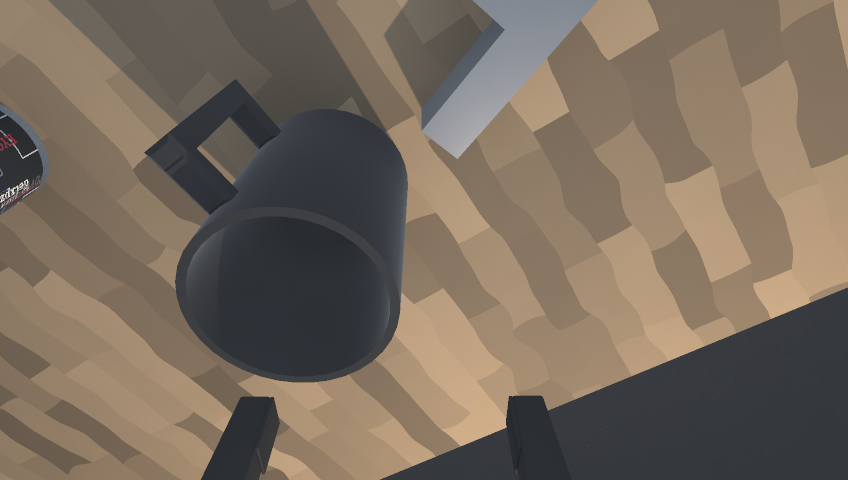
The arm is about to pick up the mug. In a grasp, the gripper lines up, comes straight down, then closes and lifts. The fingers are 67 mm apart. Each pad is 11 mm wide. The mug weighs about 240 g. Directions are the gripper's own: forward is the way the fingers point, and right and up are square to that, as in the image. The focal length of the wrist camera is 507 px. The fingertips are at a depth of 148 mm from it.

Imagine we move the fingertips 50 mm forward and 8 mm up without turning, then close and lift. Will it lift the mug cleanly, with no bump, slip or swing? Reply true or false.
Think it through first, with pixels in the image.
Open fingertips: (306, 286) and (488, 285)
Their height above the table: 90 mm
Way in: clear.
The fingers overlap it by 10 mm from their tips.
Width at the pads: 3 mm
Once gripped, the pads press on it head-on.
Weight: about 240 g
Center of mass: (308, 214), 40 mm horizontally from the middle of where it's gripped
The pads can hold that.
Answer: true

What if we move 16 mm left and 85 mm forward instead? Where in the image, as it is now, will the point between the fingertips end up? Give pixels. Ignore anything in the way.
(365, 252)

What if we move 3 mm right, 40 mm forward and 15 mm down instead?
(407, 348)

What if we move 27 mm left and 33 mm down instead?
(313, 478)

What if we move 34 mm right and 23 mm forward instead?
(500, 353)

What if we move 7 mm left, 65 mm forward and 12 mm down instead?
(385, 301)

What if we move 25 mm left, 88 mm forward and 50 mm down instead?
(353, 334)

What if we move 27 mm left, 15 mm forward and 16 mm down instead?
(315, 406)
